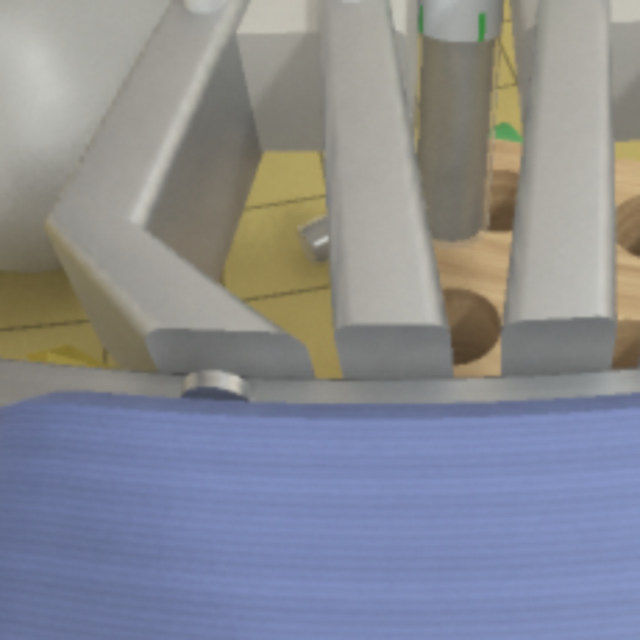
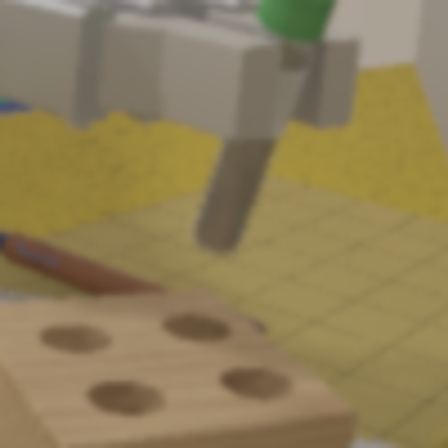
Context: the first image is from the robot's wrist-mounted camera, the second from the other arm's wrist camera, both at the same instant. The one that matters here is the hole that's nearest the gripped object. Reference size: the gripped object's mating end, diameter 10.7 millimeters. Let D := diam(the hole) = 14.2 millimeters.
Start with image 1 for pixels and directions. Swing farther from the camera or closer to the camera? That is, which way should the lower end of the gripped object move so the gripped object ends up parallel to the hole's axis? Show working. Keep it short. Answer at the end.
If it were straight, the gripped object would be seen about 40° from end-on
It's seen about 60° from end-on
Its top leans 60 - 40 = 20° farther from the camera, so its lower end points closer to the camera
So: Farther

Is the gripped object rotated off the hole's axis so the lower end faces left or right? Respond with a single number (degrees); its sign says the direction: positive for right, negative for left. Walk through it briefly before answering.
Lower end at (448, 231)
30 mm back along its center line: (459, 19)
If it were straight, that would be at (438, 61)
The difference has a component of 24.0 px right
At about 8.44 px/mm, that's 24.0 / 8.44 = 2.8 mm
Its top leans asin(2.8 / 30) = 5° that way, so its lower end points left
So: -5

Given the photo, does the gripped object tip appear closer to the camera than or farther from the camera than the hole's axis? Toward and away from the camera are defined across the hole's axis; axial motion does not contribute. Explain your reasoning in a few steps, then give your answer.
Image 1: lower end at (448, 231), hole at (453, 325)
Image 2: lower end at (215, 242), hole at (197, 328)
Let g be the gap along the axis, d the offset away from image 1's camera, and s the offset to the right in image 1
s ≈ 0.2 mm
In image 1 it looks 12.8 mm out along the axis: 0.57 g + 0.82 d = 12.8
In image 2 it looks 17.0 mm out along the axis: 0.92 g - 0.27 d - 0.28 s = 17.0
Solving: g = 19.2 mm, d = 2.3 mm
So: Farther
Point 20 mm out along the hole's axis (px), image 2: (207, 234)
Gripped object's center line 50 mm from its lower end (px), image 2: (291, 22)
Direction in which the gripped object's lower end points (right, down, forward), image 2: [-0.23, 0.86, 0.45]
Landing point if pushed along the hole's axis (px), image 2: (204, 332)
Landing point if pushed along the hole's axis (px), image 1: (453, 313)

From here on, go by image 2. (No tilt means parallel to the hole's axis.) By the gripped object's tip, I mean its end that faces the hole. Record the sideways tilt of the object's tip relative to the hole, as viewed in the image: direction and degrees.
Left, 10°

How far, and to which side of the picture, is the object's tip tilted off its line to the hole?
10° to the left
